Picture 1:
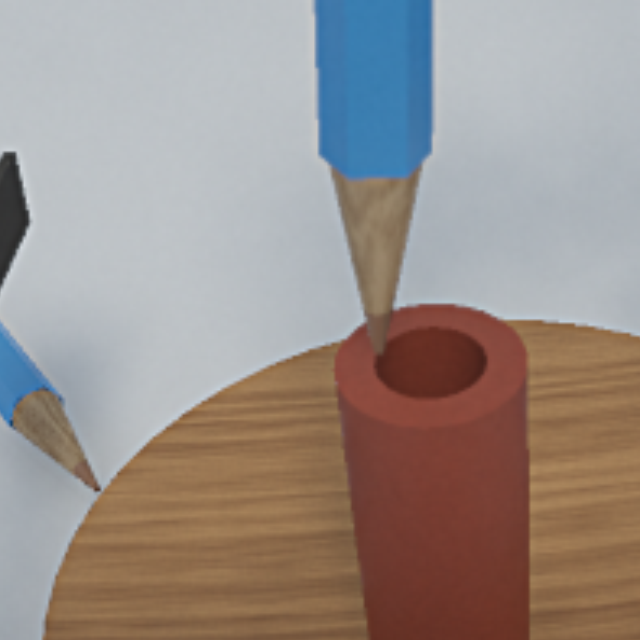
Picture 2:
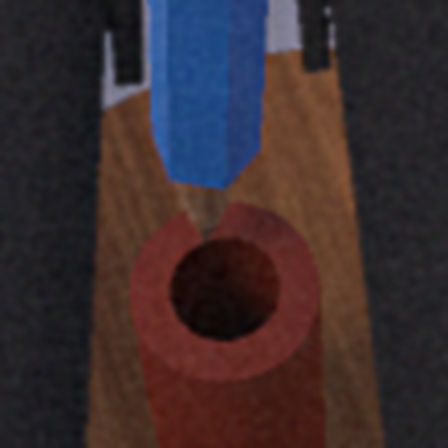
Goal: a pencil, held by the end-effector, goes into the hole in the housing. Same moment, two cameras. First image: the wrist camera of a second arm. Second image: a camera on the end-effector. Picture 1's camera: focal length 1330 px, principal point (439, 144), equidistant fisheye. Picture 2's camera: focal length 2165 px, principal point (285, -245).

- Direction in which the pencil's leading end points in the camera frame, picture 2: [-0.03, 0.58, 0.81]
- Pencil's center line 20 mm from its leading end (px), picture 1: (376, 181)
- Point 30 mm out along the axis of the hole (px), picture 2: (208, 152)
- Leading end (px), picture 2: (205, 237)
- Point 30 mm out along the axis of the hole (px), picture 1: (414, 108)
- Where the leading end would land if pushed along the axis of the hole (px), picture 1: (380, 367)
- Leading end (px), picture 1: (378, 351)
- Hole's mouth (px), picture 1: (430, 362)
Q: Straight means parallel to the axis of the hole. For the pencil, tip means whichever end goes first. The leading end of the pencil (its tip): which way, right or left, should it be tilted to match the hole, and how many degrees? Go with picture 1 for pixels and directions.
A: Right, 4°
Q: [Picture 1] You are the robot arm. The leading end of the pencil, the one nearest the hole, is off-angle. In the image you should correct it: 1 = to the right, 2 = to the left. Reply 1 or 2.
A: 1
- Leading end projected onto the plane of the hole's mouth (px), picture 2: (206, 246)
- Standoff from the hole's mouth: 2.2 mm
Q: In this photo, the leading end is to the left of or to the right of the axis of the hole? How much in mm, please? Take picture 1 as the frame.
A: 5.2 mm left
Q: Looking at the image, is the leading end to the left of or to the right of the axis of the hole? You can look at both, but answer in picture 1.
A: Left
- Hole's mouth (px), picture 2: (224, 288)
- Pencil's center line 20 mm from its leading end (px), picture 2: (205, 154)
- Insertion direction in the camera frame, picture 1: [0.05, 0.86, 0.51]
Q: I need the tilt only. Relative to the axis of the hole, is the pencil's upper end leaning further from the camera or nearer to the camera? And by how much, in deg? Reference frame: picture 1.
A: 3° further
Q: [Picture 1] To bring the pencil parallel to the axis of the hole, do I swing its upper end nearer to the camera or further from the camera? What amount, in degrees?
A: 3° nearer
